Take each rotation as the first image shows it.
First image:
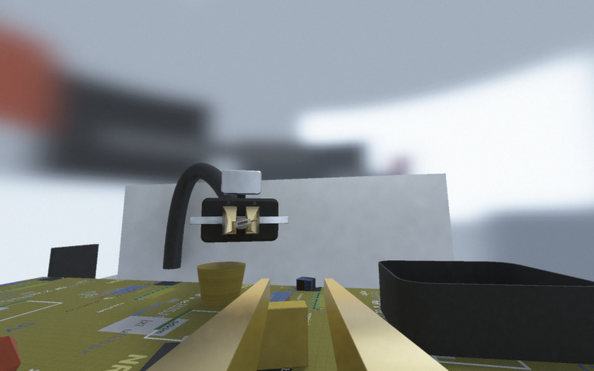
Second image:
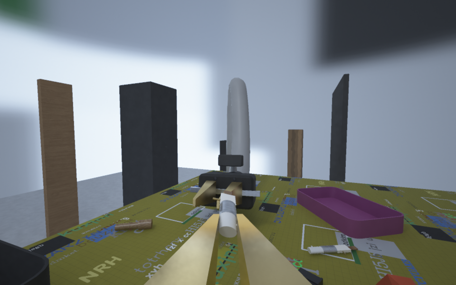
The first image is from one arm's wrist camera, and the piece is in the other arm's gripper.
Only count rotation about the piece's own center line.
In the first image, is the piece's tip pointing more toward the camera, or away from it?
toward

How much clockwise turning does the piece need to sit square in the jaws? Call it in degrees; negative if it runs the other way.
13.7
